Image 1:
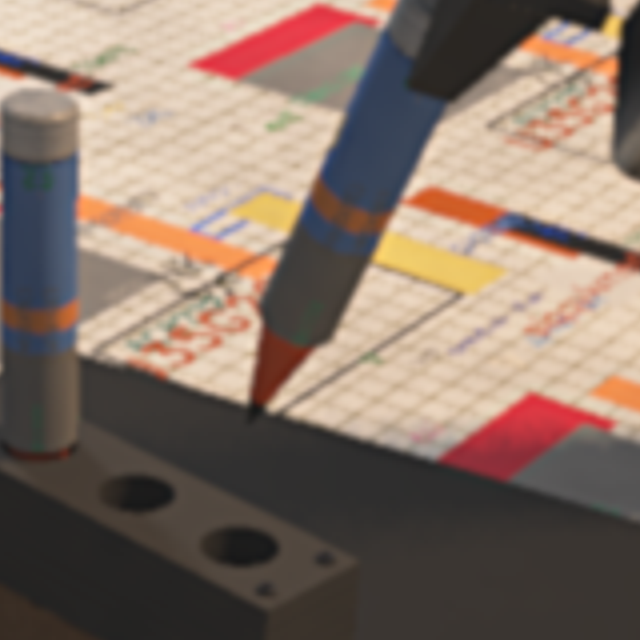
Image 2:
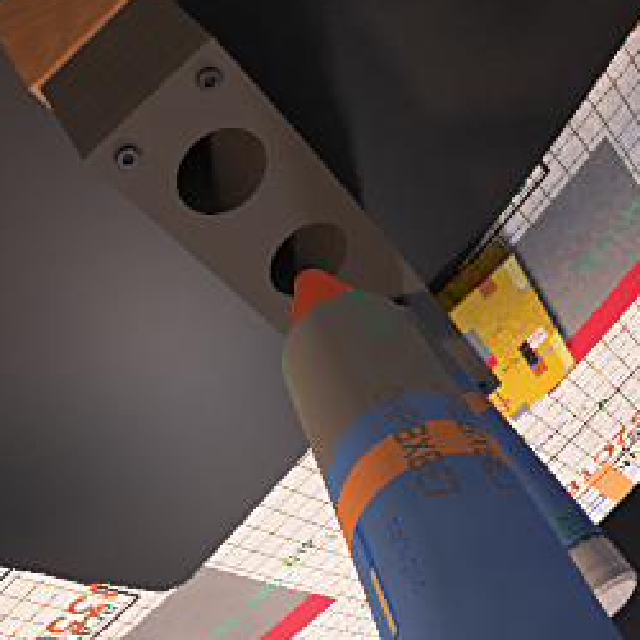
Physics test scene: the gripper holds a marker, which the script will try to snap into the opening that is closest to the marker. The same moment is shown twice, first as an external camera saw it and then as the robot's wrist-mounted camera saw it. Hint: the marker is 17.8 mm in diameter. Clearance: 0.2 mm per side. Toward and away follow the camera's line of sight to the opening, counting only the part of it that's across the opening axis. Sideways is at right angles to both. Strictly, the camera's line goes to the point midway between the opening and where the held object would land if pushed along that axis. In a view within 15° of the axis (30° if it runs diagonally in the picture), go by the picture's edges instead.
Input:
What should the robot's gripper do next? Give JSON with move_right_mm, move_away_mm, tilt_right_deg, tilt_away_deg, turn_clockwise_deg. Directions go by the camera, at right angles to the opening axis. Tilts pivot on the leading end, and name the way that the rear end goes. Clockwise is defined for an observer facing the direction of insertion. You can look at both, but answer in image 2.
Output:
{"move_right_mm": 0.0, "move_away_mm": 0.8, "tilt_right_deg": 5, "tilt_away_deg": 21, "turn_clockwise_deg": 0}
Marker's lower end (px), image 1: (248, 421)
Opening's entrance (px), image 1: (239, 546)
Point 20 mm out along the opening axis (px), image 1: (243, 468)
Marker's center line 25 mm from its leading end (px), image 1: (288, 336)
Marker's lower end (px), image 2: (301, 266)
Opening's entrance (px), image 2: (222, 172)
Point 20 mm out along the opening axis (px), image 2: (270, 229)
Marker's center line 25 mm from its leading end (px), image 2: (340, 337)
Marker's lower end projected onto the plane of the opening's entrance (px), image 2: (220, 169)
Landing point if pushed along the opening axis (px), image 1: (242, 548)
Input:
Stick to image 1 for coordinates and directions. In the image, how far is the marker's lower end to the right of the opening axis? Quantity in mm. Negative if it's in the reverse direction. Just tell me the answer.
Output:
1
